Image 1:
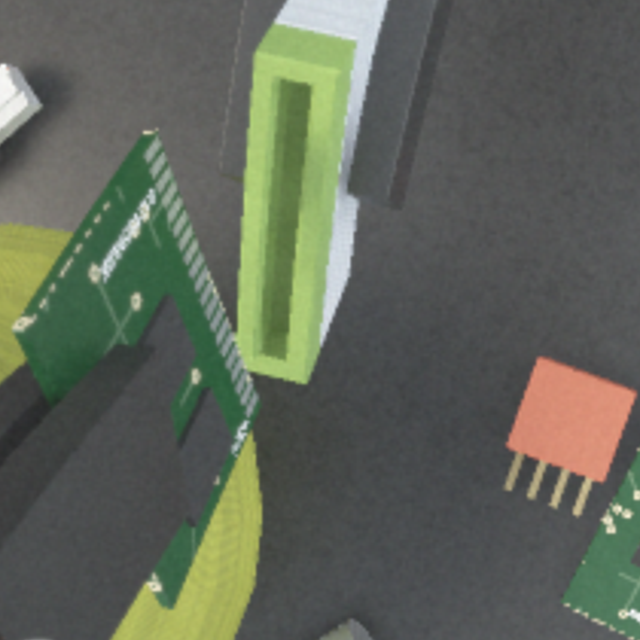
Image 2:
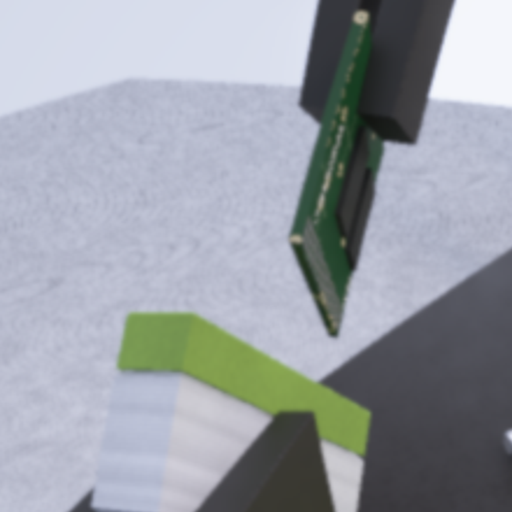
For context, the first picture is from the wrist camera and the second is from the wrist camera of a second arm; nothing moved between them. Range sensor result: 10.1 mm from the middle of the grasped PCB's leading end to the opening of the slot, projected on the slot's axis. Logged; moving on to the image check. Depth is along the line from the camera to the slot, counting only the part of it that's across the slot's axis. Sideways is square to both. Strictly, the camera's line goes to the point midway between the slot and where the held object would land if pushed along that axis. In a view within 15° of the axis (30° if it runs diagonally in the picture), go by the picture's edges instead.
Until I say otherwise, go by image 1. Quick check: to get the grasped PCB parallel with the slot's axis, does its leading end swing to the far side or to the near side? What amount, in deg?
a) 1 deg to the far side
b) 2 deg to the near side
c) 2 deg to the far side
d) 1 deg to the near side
c
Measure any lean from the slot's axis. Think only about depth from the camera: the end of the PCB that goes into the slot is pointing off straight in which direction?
Toward the camera
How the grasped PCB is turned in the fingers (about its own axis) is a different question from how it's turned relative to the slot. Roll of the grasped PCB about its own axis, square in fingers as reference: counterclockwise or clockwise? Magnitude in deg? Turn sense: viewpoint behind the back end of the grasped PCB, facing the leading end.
counterclockwise, 4 deg
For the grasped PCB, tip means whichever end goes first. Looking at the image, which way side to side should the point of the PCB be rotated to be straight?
Left
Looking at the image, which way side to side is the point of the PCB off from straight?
Right
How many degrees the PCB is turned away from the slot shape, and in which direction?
20° counterclockwise
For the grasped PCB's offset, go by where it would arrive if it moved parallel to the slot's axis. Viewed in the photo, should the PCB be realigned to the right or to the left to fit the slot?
Right
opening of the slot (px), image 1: [280, 234]
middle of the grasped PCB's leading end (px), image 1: [205, 276]
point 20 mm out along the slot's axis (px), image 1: [230, 344]
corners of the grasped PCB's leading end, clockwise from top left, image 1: [145, 131], [158, 130], [261, 403], [250, 402]
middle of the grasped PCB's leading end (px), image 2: [315, 296]
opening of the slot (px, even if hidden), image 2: [263, 367]
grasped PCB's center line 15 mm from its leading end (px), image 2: [341, 195]
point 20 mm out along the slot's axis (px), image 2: [290, 228]
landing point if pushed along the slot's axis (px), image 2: [302, 368]
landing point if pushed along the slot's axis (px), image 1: [232, 224]
